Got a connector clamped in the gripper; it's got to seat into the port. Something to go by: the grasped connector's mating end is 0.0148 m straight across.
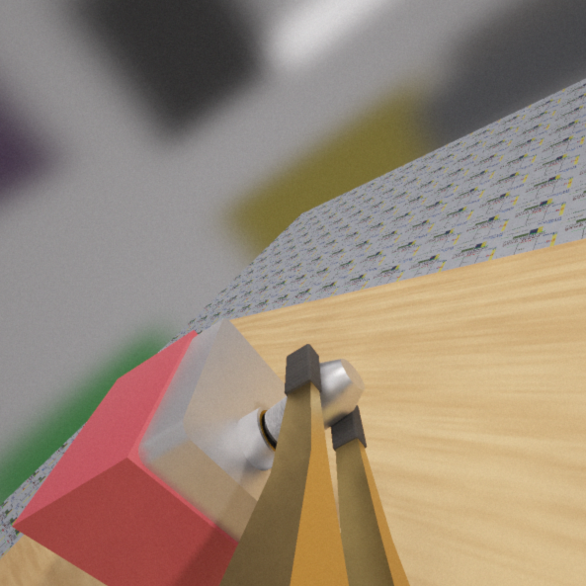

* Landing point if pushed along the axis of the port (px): (273, 432)
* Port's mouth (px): (274, 432)
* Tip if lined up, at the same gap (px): (276, 431)
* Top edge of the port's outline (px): (264, 413)
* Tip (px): (275, 431)

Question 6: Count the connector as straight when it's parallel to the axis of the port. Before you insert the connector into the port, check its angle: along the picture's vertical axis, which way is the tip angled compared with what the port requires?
Down
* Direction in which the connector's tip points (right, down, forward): [-0.76, 0.60, 0.23]
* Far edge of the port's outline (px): (282, 427)

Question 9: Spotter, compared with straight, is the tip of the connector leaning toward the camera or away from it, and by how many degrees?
Away from the camera, 4°

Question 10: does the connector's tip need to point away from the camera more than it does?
no
